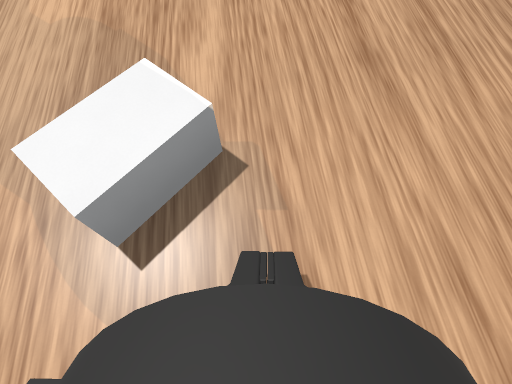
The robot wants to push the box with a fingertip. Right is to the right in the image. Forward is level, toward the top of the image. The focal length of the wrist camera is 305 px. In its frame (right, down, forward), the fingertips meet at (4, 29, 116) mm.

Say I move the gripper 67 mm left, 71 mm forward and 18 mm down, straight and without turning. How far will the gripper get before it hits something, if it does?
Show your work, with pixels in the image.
Path of the gripper's tip: (267, 267) to (142, 146)
Height above the table: 10 mm to -8 mm
After 28 mm, a finger hits the table at (230, 237).
Answer: About 28 mm
